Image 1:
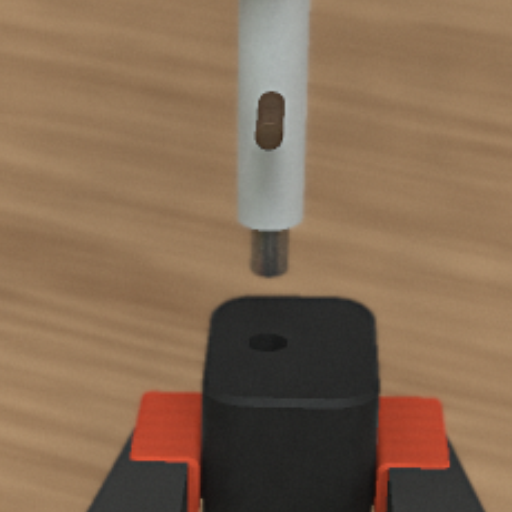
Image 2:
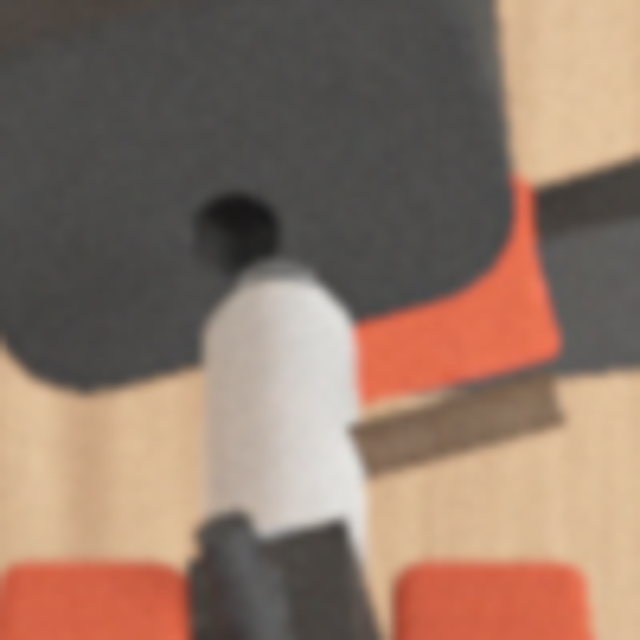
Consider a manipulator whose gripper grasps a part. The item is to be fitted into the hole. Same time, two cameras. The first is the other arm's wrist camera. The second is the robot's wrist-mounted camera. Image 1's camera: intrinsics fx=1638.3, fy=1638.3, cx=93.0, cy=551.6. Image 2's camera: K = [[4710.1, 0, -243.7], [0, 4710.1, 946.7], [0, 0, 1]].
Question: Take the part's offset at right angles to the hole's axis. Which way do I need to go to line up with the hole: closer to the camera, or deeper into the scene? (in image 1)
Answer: Deeper into the scene.
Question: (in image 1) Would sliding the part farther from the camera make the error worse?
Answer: No
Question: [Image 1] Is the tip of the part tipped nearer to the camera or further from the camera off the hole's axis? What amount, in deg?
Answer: 1° further
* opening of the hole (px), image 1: (267, 342)
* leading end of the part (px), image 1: (269, 270)
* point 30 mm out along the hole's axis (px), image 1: (273, 65)
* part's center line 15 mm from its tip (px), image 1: (271, 129)
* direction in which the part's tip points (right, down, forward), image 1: [0.04, 0.83, 0.56]
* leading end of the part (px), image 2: (277, 299)
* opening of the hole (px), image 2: (235, 234)
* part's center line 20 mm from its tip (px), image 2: (282, 486)
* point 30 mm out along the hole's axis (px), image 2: (226, 507)
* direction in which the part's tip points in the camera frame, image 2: [0.08, -0.52, 0.85]
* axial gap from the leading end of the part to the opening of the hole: 9 mm
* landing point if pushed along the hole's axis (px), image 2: (278, 221)
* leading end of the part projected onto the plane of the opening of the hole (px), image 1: (267, 351)
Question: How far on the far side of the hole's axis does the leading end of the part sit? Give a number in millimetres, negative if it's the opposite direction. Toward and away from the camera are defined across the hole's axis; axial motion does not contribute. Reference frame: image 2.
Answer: -1
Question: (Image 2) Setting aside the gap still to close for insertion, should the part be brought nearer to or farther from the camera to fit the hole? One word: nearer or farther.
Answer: farther
